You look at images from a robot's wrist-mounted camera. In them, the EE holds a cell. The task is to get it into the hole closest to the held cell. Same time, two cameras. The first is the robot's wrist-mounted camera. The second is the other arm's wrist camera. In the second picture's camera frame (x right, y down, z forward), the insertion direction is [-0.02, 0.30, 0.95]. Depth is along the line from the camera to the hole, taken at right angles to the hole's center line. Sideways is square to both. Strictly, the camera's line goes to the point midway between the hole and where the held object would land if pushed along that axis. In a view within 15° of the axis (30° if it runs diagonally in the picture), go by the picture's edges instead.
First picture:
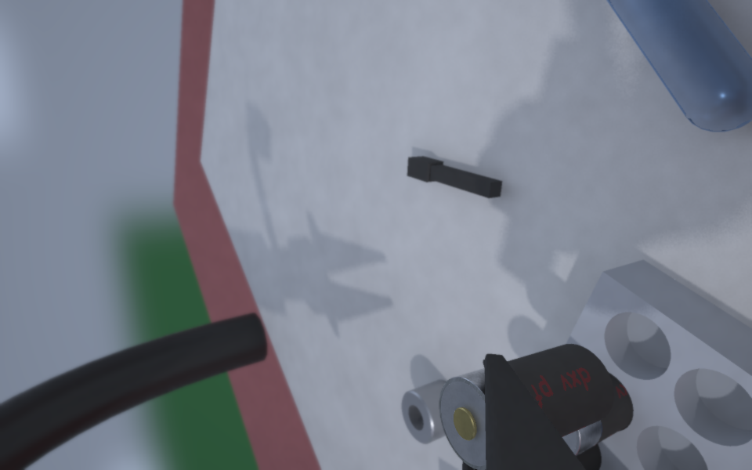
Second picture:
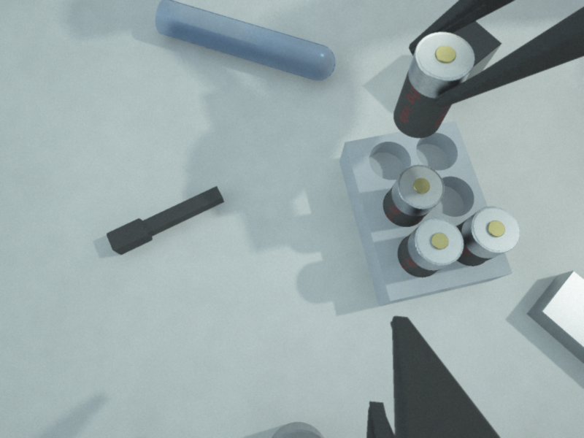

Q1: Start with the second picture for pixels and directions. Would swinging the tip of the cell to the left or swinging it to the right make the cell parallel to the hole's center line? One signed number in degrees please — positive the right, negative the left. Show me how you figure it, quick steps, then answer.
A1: Tip at [417, 117]
50 mm back along its center line: [445, 55]
If it were straight, that would be at [451, 58]
The difference has a component of 6.8 px to the left
At about 2.3 px/mm, that's 6.8 / 2.3 = 3.0 mm
Its tail end leans asin(3.0 / 50) = 3° that way, so its tip points to the right
Final answer: -3
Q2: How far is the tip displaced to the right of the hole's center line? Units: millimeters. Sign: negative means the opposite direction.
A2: 1.3
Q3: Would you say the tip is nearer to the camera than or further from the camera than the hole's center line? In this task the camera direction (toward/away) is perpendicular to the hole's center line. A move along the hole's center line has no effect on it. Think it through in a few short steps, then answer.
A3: The second picture: tip at [417, 117], hole at [390, 160]
The first picture: tip at [579, 382], hole at [635, 345]
Let g be the gap along the axis, d the offset away from the second picture's camera, and s the offset to the right in the second picture
s ≈ 1.3 mm
In the second picture it looks 26.9 mm out along the axis: 0.47 g + 0.88 d = 26.9
In the first picture it looks 21.6 mm out along the axis: 0.59 g - 0.77 d + 0.23 s = 21.6
Solving: g = 44.8 mm, d = 6.7 mm
Final answer: Further
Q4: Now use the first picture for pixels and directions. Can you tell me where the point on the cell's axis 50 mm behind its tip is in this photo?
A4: [466, 422]
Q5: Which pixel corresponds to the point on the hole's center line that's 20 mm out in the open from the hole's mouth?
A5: [605, 359]
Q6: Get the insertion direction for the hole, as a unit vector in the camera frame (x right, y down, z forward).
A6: [0.84, -0.14, 0.52]
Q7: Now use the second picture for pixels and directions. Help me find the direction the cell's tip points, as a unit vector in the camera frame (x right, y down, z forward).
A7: [0.02, 0.33, 0.94]
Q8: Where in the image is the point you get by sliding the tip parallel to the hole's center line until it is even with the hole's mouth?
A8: [396, 153]
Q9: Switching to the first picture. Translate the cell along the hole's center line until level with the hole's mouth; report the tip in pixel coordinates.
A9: [652, 347]
